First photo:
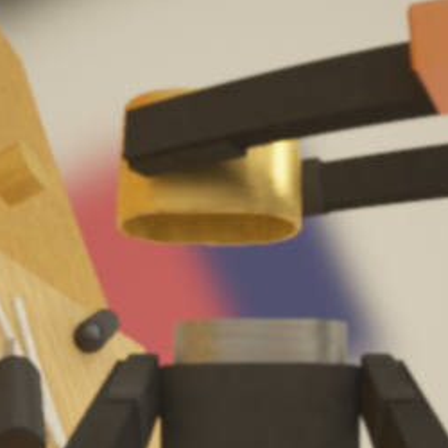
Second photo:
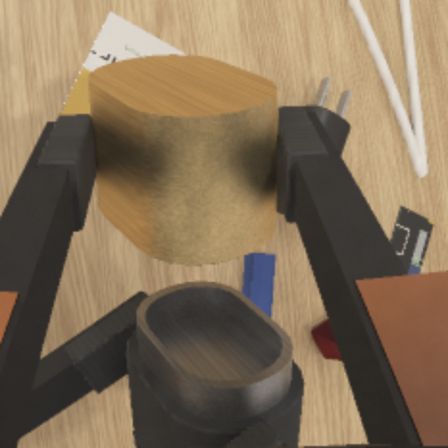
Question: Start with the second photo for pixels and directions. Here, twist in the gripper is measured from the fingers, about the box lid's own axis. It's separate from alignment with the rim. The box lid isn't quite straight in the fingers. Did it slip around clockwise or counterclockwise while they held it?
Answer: It slipped around counterclockwise, 29 degrees.
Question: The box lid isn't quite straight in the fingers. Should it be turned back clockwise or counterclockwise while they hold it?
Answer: It should be turned back clockwise, 29 degrees.
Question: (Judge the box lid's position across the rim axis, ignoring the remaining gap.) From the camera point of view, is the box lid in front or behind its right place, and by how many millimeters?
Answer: Behind, 11.9 mm
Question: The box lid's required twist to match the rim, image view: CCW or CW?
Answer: CW
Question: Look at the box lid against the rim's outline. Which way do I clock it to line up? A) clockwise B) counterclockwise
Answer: A
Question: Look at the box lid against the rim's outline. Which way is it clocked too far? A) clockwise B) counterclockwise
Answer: B
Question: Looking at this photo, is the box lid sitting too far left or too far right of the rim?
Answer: It's sitting too far left.
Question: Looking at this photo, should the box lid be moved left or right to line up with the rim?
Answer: It should be moved right.
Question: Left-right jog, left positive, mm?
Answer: -6.0 mm
